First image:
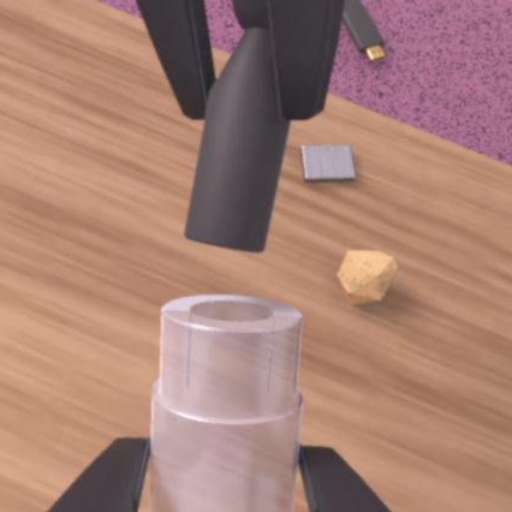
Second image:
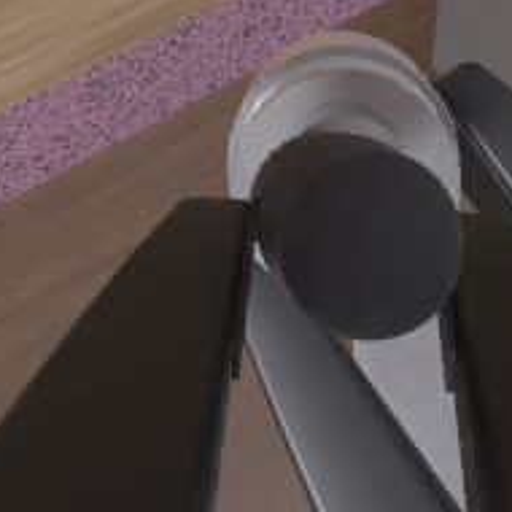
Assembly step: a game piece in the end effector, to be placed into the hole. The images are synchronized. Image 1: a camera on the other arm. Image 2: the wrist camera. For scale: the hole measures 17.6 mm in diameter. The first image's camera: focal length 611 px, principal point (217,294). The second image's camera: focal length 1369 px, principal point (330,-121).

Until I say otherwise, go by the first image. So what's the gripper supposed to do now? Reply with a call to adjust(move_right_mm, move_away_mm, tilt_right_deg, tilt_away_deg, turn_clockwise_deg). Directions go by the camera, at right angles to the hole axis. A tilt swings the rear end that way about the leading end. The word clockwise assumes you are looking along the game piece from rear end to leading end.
adjust(2.5, -1.8, -8, -4, 0)
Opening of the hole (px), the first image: (232,310)
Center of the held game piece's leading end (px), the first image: (223,244)
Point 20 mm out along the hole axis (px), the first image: (237,214)
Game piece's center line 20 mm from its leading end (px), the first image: (242,147)
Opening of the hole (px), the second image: (345,185)
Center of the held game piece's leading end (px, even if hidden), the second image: (321,205)
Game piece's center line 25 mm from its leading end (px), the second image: (342,221)
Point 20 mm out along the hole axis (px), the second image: (349,218)
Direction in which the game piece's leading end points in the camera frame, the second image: [-0.09, 0.17, 0.98]
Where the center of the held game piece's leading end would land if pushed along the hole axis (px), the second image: (321,184)
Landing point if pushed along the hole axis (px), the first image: (220,307)
